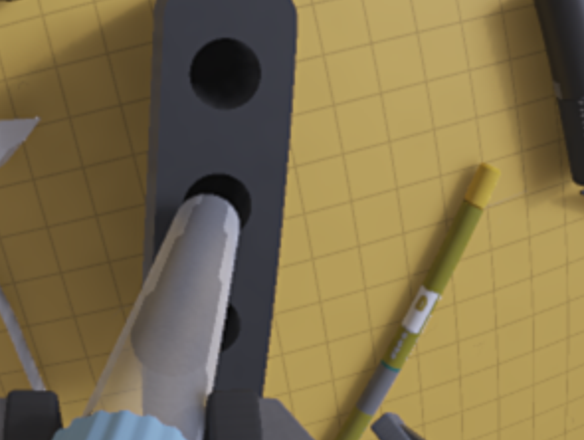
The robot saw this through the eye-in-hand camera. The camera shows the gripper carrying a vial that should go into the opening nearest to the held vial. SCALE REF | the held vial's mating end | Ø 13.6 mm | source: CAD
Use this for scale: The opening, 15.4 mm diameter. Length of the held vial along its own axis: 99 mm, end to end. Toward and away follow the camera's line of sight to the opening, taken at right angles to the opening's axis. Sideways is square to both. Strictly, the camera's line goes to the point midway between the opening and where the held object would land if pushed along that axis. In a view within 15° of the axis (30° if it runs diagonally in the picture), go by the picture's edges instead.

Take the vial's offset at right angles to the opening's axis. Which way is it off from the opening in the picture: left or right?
Left
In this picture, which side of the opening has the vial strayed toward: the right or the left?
It has strayed toward the left.
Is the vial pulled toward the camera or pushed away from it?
pushed
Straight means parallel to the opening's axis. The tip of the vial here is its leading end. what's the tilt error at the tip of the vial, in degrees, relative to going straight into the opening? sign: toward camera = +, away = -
-4°
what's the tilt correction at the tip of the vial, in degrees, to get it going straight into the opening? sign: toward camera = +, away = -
+4°
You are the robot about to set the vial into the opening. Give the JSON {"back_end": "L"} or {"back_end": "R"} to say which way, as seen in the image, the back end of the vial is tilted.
{"back_end": "L"}
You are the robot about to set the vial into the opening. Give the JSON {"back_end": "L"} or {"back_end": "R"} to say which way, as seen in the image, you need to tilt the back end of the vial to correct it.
{"back_end": "R"}
